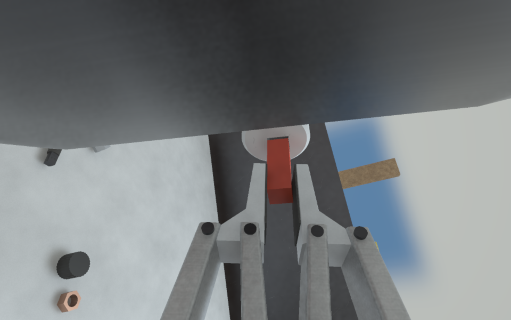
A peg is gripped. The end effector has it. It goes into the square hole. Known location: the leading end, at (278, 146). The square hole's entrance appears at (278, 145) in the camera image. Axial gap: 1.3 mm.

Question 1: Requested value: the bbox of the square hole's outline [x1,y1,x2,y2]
[266, 136, 290, 153]
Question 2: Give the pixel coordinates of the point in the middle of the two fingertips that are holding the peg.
(279, 176)
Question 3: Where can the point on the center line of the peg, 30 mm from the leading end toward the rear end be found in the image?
(280, 193)
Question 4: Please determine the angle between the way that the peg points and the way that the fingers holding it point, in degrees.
0°
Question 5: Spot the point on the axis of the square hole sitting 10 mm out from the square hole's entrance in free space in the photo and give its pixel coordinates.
(279, 158)
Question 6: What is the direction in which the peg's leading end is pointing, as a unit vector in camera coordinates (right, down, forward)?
[0.04, -0.71, 0.71]
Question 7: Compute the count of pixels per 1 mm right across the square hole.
1.9
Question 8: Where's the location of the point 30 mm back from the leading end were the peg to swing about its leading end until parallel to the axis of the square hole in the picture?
(280, 193)
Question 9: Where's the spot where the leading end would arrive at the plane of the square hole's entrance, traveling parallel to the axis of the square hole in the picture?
(278, 145)
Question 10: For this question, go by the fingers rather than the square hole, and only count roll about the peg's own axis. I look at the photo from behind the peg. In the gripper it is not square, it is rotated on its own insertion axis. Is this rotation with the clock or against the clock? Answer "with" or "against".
against
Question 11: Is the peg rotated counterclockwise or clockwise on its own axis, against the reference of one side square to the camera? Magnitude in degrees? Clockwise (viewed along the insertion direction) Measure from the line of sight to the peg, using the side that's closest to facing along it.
counterclockwise, 5°
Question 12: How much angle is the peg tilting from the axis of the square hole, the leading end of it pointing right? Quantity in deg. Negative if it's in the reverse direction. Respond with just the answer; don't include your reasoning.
0
